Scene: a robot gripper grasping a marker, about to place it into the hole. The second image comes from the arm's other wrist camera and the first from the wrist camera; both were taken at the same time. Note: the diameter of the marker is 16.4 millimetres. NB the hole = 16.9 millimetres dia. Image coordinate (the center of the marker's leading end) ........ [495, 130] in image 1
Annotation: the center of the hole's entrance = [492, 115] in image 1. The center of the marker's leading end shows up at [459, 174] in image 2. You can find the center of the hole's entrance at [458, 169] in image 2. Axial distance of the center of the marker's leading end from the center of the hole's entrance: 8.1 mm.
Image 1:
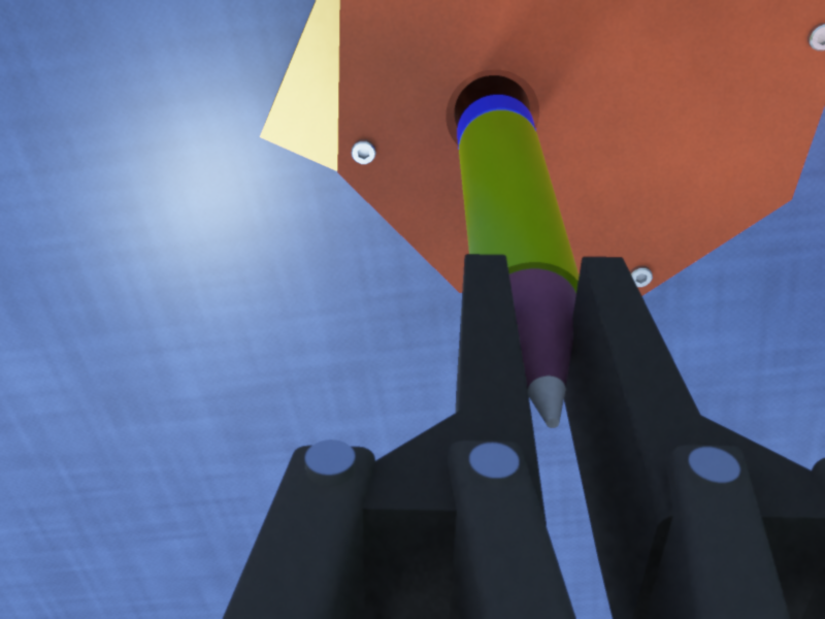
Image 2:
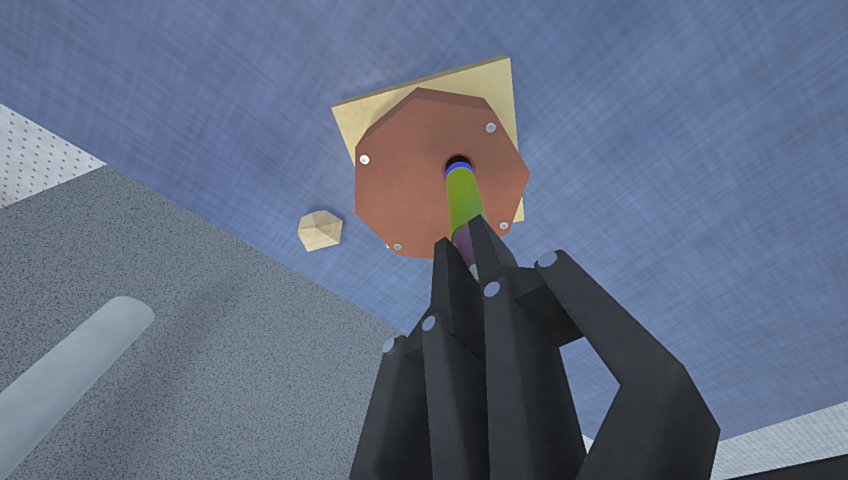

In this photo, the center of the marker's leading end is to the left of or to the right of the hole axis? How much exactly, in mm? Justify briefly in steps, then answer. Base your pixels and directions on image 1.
Leading end at [495, 130], hole at [492, 115]
Gap along the axis ≈ 8.1 mm
Pushed straight in, it lands at [492, 115]
Its miss has a component of 0.1 px to the right
Scale that way ≈ 4.56 px/mm
Offset = 0.1 / 4.56 = 0.0 mm
=> 0.0 mm
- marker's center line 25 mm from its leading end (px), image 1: [505, 182]
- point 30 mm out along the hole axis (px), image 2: [462, 190]
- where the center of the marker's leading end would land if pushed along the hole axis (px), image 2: [458, 169]
